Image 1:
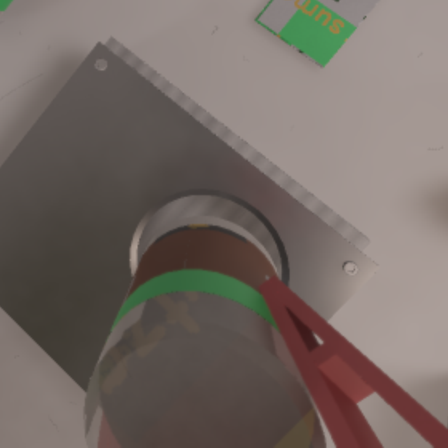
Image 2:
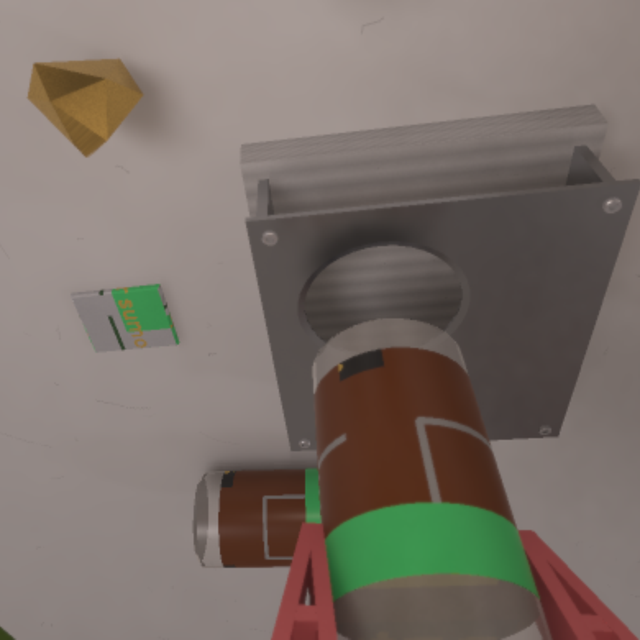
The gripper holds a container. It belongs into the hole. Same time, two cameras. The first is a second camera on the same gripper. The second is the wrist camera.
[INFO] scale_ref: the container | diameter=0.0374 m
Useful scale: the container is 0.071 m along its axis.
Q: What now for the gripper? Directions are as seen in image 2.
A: It's lined up and straight, so guide it straight in.
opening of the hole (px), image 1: [206, 265]
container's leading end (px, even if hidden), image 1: [207, 281]
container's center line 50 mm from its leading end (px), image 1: [201, 375]
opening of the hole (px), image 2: [382, 307]
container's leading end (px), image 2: [385, 363]
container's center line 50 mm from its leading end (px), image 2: [423, 574]
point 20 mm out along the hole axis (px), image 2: [393, 364]
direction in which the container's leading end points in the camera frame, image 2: [0.02, -0.63, 0.77]
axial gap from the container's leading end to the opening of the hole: 18.8 mm
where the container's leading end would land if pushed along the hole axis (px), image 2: [375, 310]
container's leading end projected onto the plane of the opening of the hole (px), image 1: [208, 259]

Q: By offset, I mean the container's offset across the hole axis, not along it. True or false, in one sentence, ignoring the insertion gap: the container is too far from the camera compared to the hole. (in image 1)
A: False, it is not too far from the camera.

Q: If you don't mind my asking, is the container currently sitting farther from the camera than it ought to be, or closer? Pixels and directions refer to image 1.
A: closer
